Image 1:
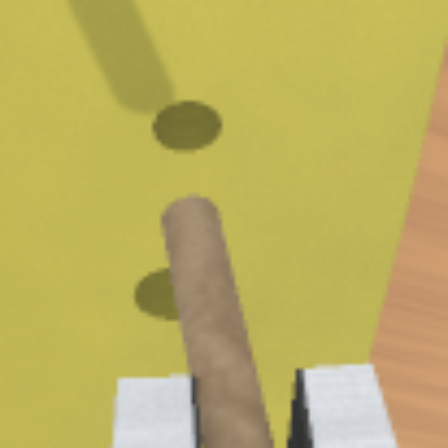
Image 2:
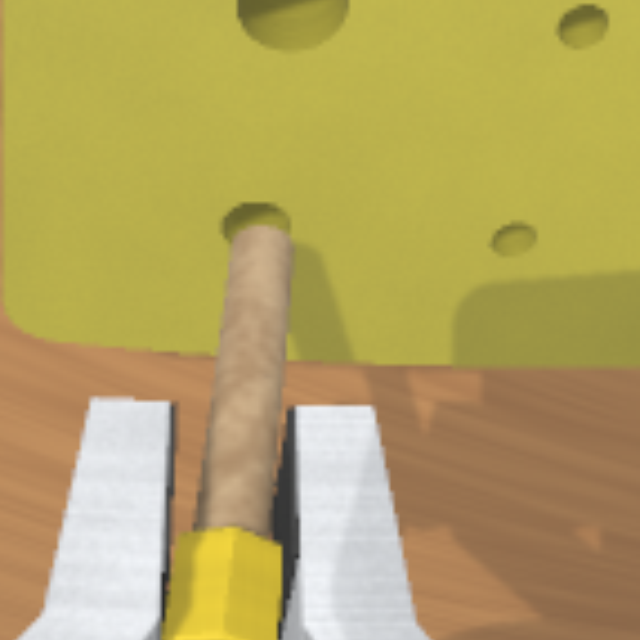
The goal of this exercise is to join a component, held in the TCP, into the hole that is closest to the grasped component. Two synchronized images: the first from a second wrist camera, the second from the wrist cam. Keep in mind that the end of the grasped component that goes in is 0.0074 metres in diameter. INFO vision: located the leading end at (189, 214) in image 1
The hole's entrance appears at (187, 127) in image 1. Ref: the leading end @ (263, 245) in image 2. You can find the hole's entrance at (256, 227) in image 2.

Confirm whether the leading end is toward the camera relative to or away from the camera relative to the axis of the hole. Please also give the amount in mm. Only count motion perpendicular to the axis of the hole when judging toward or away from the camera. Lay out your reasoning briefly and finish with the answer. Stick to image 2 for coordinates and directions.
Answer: Image 2: leading end at (263, 245), hole at (256, 227)
Image 1: leading end at (189, 214), hole at (187, 127)
Let g be the gap along the axis, d the offset away from image 2's camera, and s the offset to the right in image 2
s ≈ 0.8 mm
In image 2 it looks 2.1 mm out along the axis: 0.7 g + 0.71 d = 2.1
In image 1 it looks 11.1 mm out along the axis: 0.68 g - 0.73 d + 0.02 s = 11.1
Solving: g = 9.5 mm, d = -6.4 mm
So: 6.4 mm toward
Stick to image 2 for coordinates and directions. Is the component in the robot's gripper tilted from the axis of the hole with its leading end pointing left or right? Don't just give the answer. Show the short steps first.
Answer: Leading end at (263, 245)
30 mm back along its center line: (240, 457)
If it were straight, that would be at (267, 453)
The difference has a component of 27.6 px left
At about 10.02 px/mm, that's 27.6 / 10.02 = 2.8 mm
Its back end leans asin(2.8 / 30) = 5° that way, so its leading end points right
So: right
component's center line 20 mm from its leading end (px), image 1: (215, 336)
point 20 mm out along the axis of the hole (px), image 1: (197, 243)
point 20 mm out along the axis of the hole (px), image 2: (258, 347)
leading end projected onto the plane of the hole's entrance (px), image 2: (261, 190)
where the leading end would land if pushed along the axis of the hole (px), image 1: (185, 162)
